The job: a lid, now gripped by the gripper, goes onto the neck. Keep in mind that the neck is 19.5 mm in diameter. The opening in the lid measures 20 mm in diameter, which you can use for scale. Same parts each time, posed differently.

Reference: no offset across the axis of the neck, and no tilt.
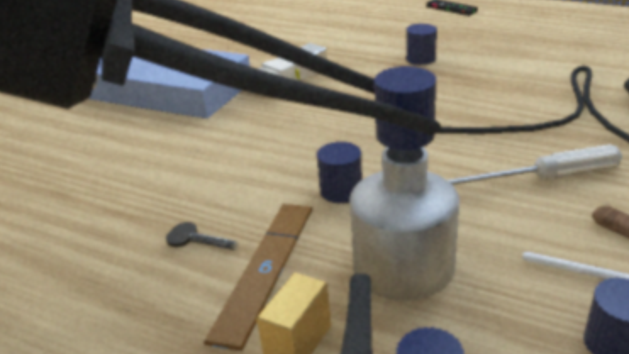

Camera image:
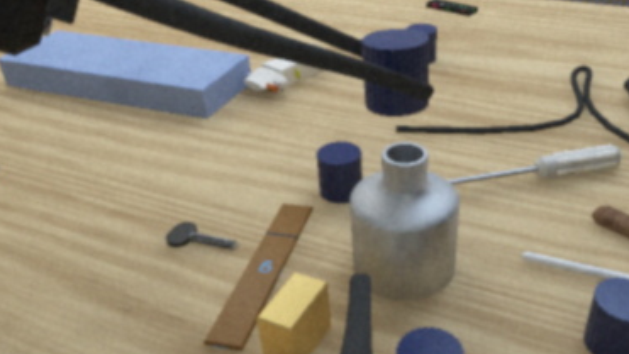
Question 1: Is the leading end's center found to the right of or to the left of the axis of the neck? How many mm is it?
Left, 3.2 mm
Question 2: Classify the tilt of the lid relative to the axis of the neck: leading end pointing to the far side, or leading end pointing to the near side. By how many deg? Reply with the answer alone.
Near side, 3.3°

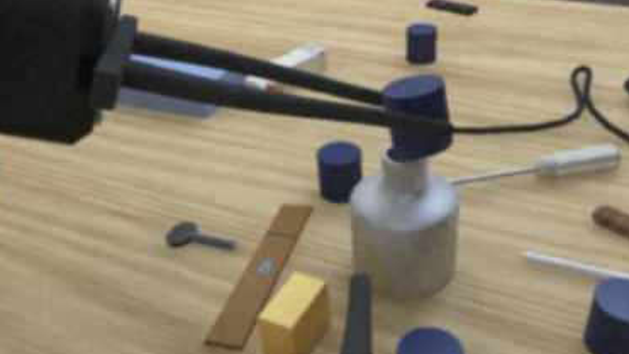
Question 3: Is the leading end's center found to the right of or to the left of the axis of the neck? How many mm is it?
Right, 7.4 mm
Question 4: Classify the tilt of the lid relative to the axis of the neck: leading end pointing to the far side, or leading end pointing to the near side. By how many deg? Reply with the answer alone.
Near side, 5.5°

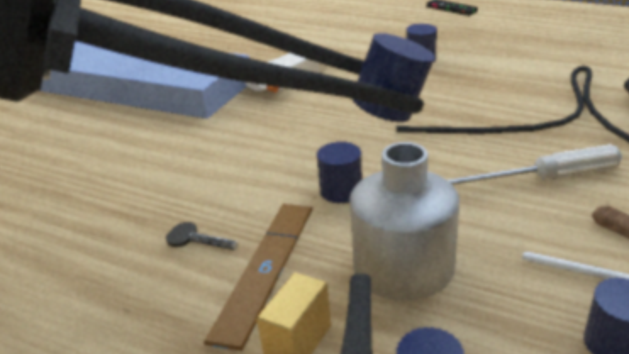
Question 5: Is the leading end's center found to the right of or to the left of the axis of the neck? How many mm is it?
Left, 9.3 mm
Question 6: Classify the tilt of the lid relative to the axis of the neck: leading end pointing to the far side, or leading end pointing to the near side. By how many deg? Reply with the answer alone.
Near side, 5.9°

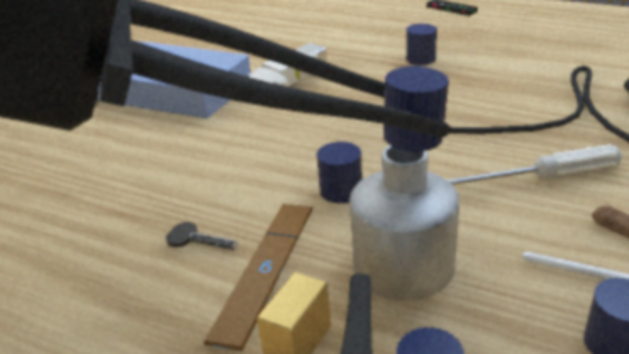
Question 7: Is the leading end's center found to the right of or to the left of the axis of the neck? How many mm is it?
Right, 3.3 mm
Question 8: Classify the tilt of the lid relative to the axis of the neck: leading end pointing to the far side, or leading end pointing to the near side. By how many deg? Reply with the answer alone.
Near side, 1.0°
